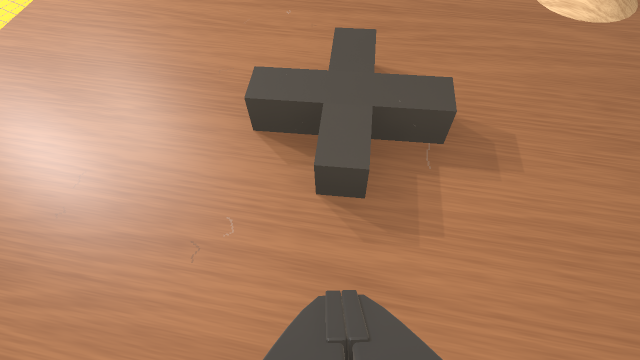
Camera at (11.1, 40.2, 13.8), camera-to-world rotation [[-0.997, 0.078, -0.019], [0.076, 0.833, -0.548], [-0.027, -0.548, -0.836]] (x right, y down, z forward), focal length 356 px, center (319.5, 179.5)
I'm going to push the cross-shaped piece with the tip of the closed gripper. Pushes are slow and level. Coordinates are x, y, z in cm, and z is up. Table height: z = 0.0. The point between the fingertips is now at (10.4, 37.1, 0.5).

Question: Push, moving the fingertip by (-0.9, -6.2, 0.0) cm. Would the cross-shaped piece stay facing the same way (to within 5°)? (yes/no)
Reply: yes
